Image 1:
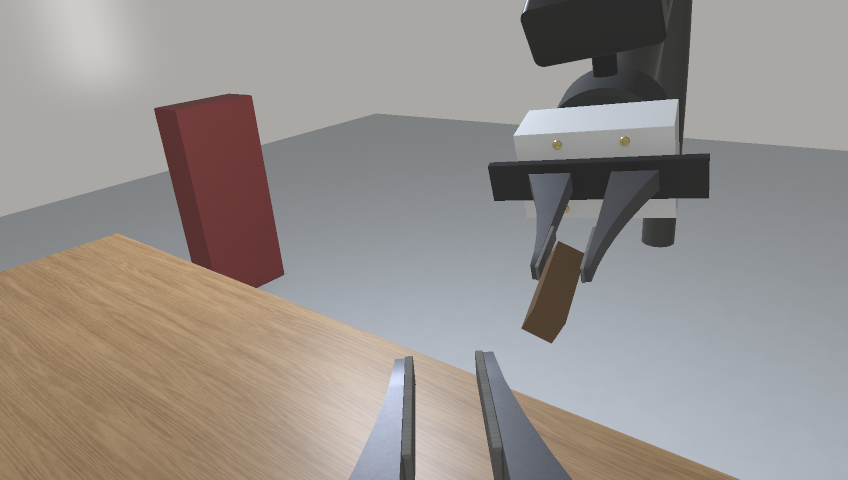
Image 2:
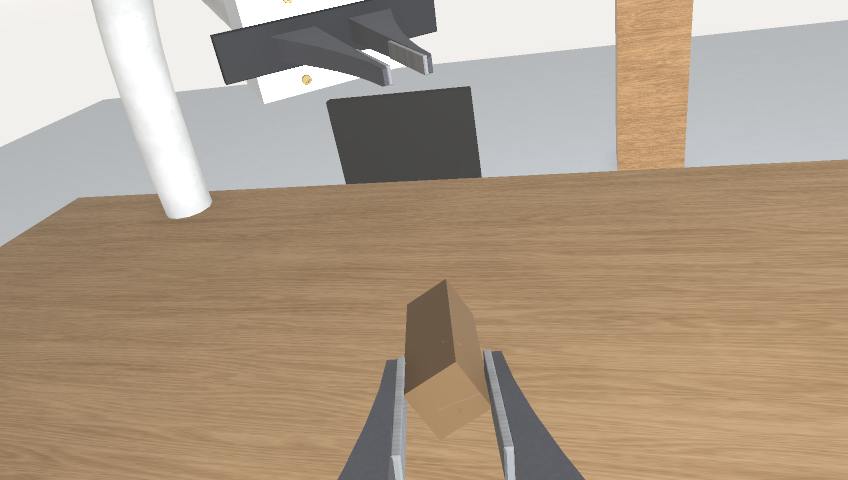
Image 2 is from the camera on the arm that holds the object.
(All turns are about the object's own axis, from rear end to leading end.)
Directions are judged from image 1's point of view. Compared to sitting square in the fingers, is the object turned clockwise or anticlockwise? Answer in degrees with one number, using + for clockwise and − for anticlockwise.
31
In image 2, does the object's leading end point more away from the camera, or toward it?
Away
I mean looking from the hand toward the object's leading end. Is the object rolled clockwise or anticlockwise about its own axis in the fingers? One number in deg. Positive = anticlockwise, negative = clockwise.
31
